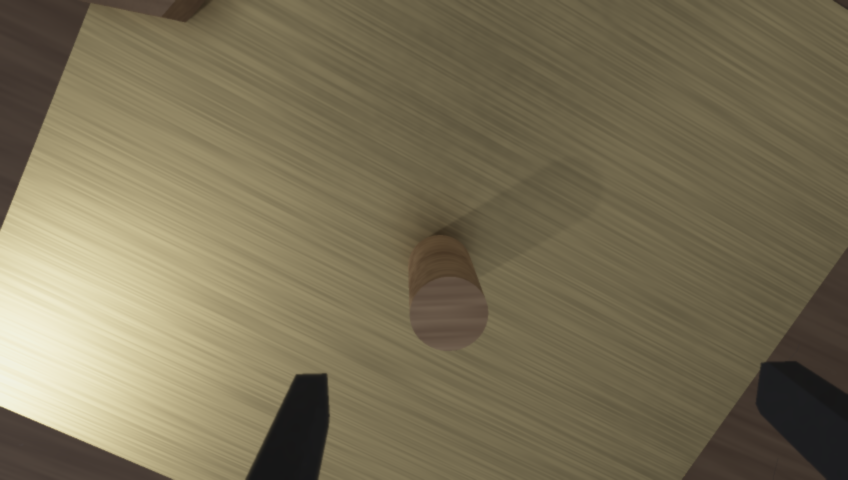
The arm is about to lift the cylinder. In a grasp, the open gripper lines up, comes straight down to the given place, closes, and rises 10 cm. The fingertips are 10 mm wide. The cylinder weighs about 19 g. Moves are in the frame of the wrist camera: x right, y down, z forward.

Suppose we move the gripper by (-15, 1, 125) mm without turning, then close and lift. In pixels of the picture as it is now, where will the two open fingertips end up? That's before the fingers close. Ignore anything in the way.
(337, 315) and (544, 310)

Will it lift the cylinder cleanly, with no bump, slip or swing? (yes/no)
yes
